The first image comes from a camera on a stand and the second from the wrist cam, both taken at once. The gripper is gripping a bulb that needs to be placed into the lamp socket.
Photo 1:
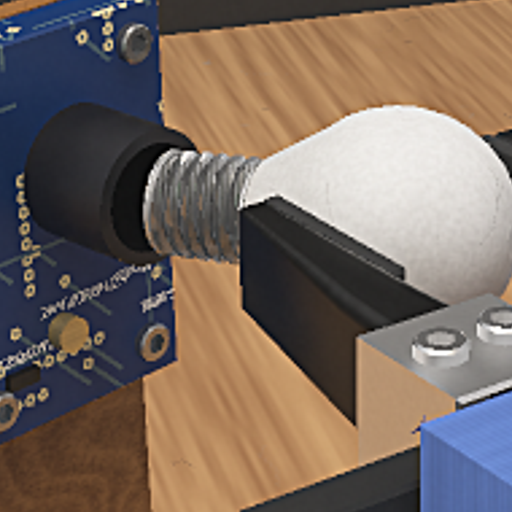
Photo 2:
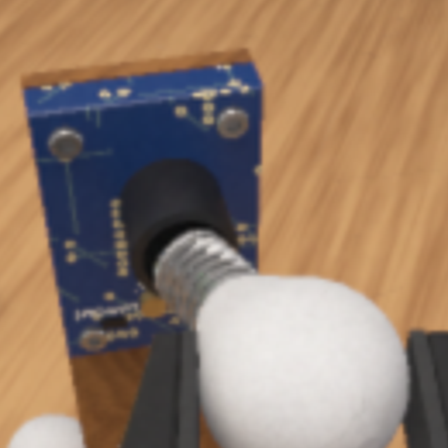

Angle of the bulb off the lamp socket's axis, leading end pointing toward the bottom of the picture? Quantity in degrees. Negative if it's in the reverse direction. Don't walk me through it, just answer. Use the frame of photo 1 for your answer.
12

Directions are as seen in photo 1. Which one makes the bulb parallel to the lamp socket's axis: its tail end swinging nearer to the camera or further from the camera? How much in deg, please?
16° nearer
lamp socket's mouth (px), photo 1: (153, 197)
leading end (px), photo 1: (166, 201)
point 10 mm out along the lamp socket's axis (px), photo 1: (207, 217)
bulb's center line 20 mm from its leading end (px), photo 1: (310, 218)
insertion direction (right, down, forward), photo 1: [-0.70, -0.23, 0.68]
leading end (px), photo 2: (189, 265)
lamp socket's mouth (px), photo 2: (185, 256)
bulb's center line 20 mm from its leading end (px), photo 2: (257, 336)
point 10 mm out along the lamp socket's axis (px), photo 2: (197, 297)
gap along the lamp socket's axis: 2.3 mm
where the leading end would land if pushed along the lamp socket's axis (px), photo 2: (186, 256)
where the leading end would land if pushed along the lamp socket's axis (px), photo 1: (154, 197)

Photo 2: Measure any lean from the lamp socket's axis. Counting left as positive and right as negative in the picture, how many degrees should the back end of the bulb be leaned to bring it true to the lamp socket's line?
20°
